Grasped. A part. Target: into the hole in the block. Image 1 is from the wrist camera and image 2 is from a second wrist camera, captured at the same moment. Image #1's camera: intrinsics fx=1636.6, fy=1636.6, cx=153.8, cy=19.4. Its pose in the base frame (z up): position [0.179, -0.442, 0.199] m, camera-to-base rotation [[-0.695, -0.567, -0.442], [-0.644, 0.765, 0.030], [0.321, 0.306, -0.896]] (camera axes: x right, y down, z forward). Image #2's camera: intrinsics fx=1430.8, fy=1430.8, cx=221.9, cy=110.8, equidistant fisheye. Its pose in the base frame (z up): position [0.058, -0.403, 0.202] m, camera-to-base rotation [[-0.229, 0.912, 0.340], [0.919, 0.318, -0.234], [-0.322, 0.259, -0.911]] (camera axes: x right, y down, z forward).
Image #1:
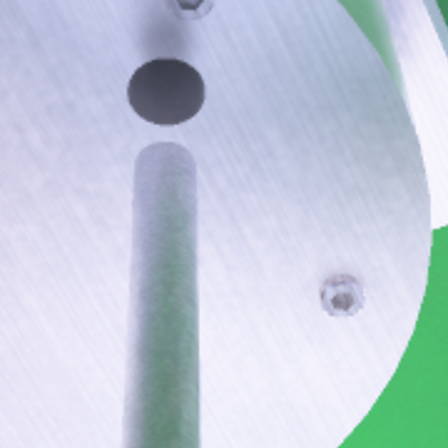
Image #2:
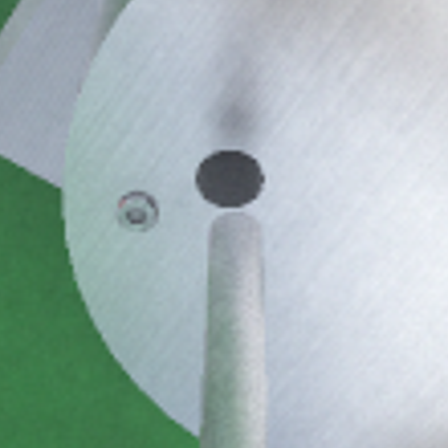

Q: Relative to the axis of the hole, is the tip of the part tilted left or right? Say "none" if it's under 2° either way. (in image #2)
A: none
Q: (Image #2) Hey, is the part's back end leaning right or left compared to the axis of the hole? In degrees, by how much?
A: 0.1° right
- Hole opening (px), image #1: (166, 92)
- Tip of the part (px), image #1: (165, 167)
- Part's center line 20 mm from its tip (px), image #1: (163, 325)
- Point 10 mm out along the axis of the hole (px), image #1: (165, 155)
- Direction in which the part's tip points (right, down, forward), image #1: [0.01, -0.47, 0.88]
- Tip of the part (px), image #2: (235, 234)
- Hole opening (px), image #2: (229, 179)
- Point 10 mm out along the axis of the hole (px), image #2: (228, 234)
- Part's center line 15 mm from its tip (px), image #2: (234, 332)
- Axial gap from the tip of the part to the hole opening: 10.7 mm
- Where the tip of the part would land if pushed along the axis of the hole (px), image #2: (236, 176)
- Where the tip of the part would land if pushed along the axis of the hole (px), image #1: (166, 100)
